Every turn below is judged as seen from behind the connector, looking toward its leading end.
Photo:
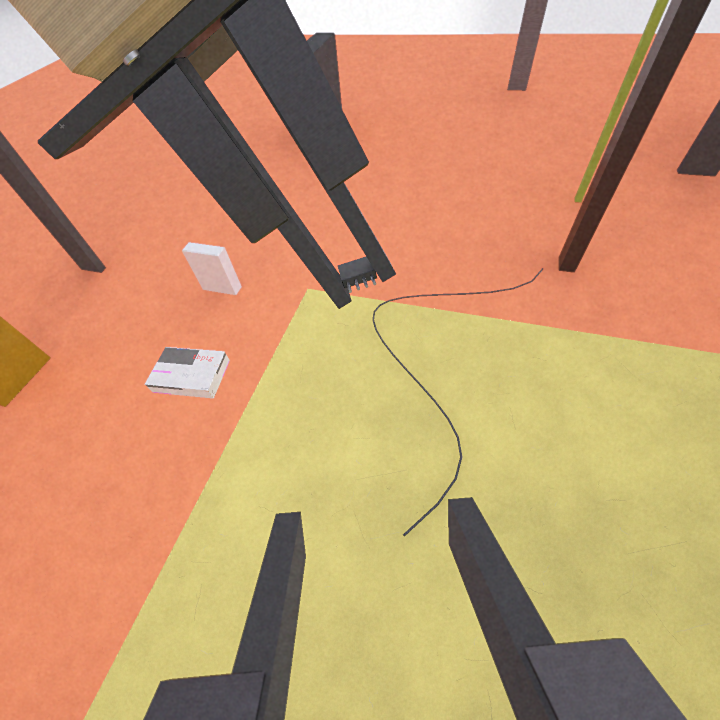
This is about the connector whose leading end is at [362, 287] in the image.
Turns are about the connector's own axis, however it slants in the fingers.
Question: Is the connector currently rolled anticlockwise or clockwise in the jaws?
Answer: Anticlockwise
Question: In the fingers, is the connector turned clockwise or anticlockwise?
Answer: Anticlockwise
